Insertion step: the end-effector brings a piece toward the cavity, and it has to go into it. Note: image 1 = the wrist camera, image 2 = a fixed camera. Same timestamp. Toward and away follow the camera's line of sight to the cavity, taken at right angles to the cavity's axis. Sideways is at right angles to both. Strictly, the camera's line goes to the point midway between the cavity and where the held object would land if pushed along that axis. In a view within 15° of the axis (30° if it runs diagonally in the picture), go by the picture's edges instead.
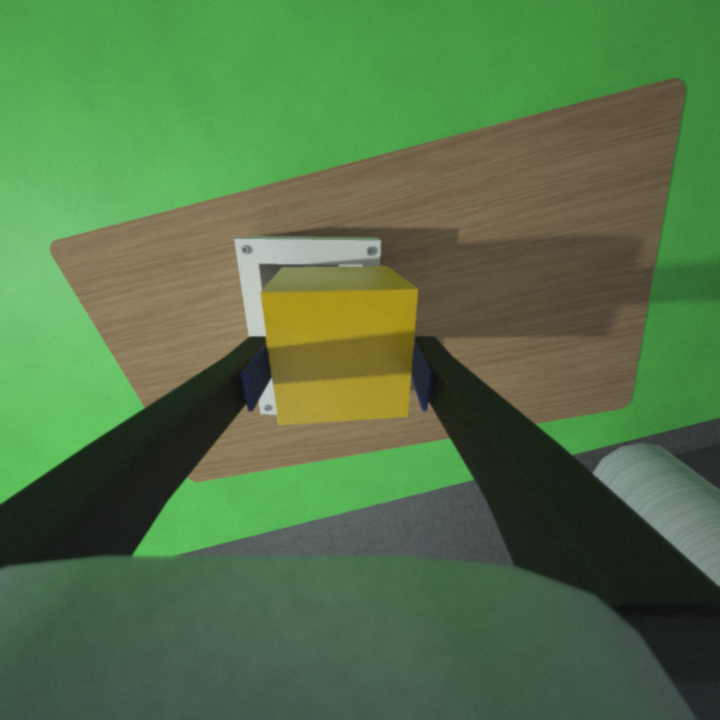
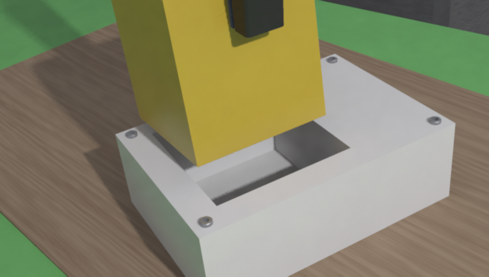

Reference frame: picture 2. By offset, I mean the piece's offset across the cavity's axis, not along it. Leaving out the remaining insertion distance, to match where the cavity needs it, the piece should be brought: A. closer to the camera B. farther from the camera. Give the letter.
A

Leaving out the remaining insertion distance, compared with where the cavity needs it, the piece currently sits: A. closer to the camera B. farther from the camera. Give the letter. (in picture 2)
B

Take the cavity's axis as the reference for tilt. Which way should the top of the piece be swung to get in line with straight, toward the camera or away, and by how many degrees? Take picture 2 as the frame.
Toward the camera, 6°

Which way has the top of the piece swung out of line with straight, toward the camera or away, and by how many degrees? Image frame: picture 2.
Away from the camera, 6°

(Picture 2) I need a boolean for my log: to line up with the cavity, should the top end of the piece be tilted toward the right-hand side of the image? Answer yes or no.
yes

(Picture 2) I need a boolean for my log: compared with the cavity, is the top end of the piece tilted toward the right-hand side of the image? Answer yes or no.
no

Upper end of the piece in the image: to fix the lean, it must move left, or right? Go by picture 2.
right

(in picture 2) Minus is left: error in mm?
-6.1 mm
